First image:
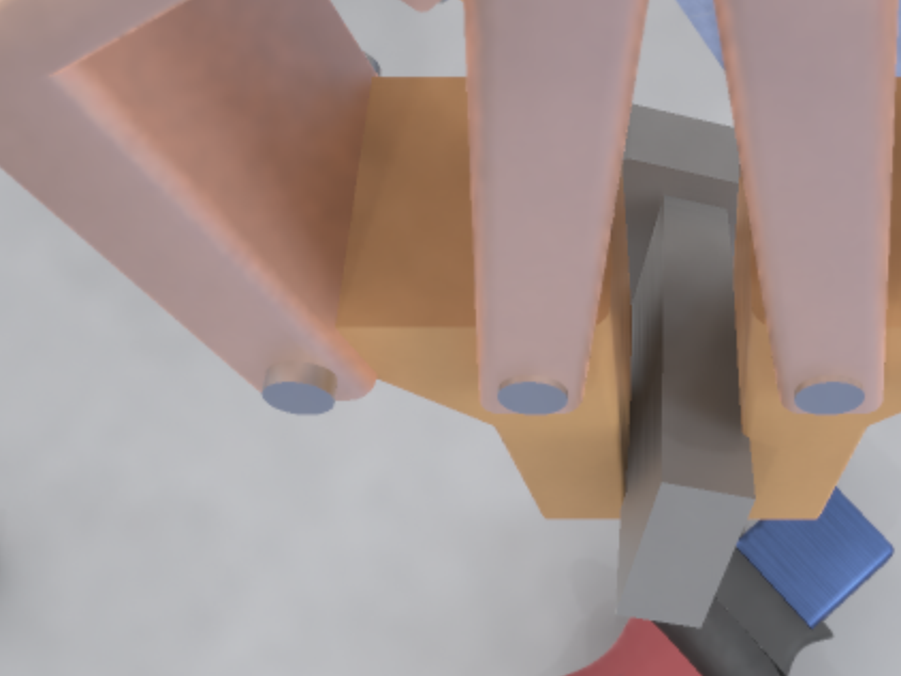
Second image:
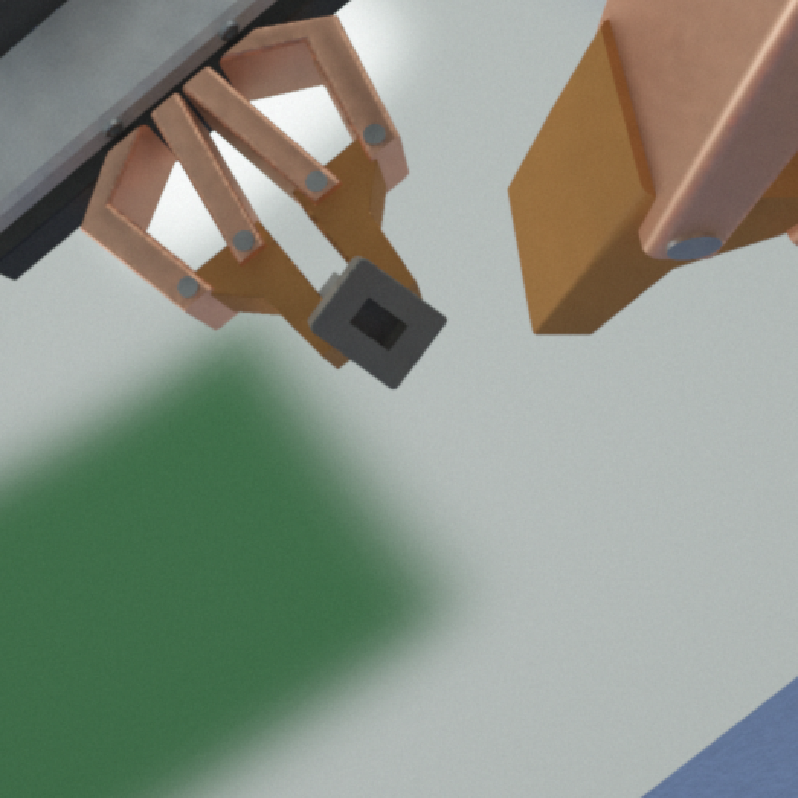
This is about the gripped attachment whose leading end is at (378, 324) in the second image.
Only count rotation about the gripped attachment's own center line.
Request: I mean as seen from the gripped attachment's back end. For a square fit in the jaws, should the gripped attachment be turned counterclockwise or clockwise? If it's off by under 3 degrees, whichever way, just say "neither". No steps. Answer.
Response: Counterclockwise
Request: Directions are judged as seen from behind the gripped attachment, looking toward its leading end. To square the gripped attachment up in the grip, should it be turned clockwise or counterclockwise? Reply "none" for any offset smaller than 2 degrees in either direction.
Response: Counterclockwise
